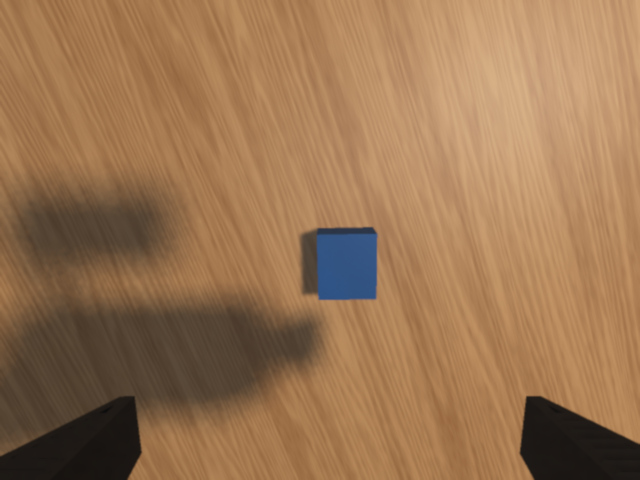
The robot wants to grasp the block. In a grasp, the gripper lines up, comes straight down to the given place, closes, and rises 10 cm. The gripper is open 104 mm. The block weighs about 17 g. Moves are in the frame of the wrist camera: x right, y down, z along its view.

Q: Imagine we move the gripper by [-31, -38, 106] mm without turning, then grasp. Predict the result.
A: A finger hits the block on the way in.

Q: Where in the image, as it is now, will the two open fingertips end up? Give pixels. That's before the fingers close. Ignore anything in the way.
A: [173, 263] and [363, 261]

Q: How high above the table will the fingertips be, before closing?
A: 4 mm

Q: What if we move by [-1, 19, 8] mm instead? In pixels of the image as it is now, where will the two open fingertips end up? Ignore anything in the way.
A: [147, 474] and [503, 475]
